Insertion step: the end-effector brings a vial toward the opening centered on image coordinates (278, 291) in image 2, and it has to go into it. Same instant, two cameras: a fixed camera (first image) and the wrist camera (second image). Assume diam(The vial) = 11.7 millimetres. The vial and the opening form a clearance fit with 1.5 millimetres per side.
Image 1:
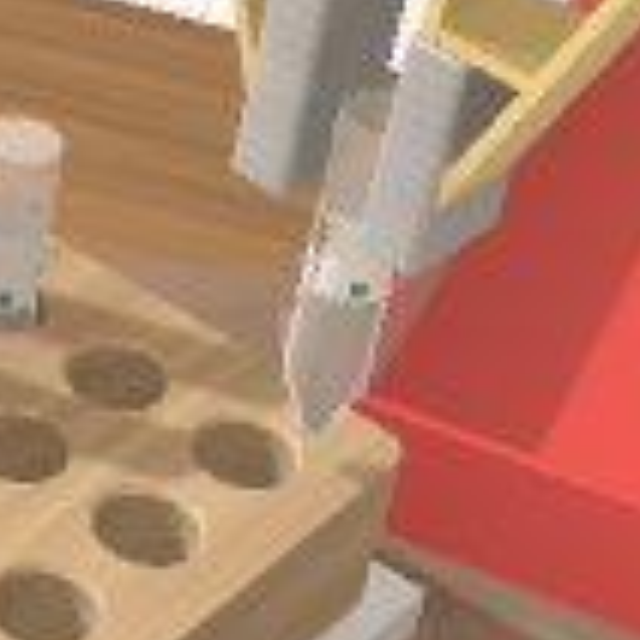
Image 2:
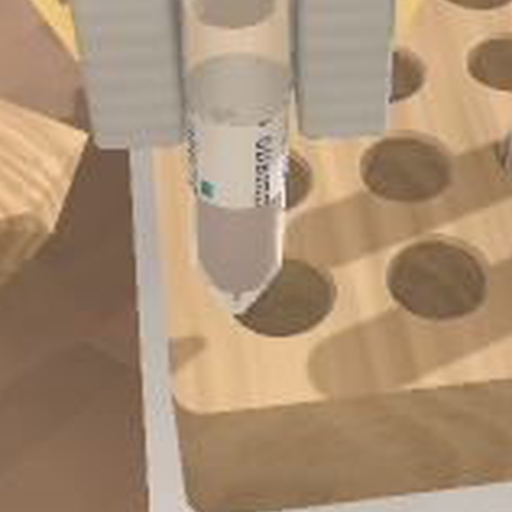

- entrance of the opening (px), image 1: (246, 451)
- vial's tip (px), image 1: (311, 432)
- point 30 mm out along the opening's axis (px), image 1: (285, 284)
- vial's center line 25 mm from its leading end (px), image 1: (344, 287)
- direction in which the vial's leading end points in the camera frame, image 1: [-0.08, 0.80, 0.59]
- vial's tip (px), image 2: (236, 306)
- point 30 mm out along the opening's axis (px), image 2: (276, 137)
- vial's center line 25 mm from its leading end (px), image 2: (236, 180)
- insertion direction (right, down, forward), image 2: [-0.03, 0.68, 0.73]
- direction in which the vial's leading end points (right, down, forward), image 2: [-0.07, 0.66, 0.75]
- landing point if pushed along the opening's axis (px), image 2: (237, 326)
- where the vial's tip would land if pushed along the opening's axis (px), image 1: (305, 456)
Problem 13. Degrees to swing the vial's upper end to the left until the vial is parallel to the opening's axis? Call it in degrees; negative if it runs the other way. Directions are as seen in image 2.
2
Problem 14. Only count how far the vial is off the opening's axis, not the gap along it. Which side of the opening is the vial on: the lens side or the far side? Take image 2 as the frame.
the lens side
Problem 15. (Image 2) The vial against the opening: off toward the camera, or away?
toward the camera
